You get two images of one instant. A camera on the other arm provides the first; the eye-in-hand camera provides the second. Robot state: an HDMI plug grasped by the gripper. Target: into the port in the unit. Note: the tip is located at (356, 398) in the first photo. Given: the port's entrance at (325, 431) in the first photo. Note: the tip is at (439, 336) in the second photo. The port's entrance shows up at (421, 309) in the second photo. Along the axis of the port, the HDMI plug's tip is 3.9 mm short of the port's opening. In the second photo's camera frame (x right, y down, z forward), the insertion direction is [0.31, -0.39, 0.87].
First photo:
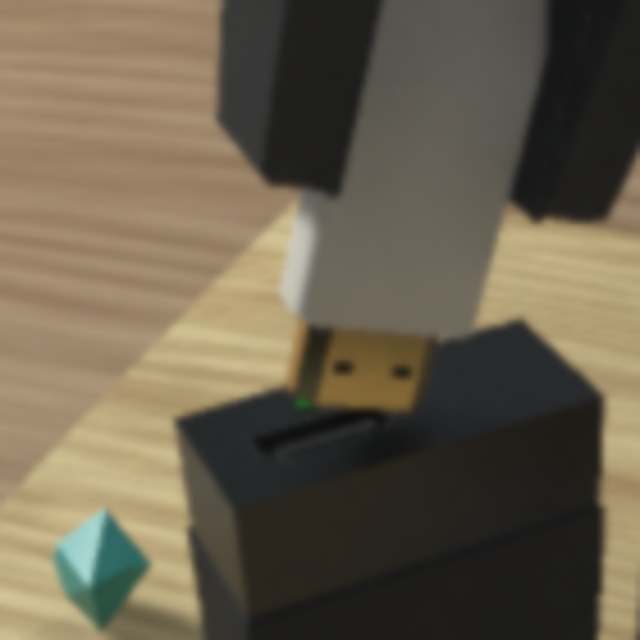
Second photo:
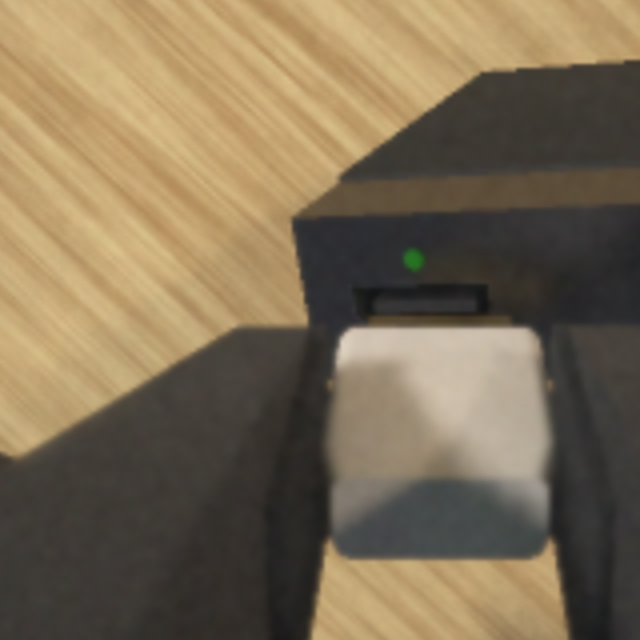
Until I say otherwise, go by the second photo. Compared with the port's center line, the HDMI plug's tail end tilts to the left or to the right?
Right

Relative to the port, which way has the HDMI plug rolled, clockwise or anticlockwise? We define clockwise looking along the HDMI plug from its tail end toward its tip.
Clockwise

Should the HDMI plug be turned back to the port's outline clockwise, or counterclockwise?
counterclockwise

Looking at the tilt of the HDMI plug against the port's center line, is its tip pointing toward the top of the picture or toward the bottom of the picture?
Down

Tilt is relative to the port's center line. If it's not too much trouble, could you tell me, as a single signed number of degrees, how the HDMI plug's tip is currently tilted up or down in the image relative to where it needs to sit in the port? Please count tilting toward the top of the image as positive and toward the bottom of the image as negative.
-4°

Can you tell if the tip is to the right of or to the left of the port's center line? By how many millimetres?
Right, 3 mm

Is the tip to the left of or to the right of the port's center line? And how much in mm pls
Right, 3 mm
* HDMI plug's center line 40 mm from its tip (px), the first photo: (448, 10)
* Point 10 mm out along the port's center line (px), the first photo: (318, 347)
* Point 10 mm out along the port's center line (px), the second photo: (389, 344)
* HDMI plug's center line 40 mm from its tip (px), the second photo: (439, 496)
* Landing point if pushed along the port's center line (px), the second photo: (451, 322)
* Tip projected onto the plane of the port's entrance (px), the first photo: (359, 430)
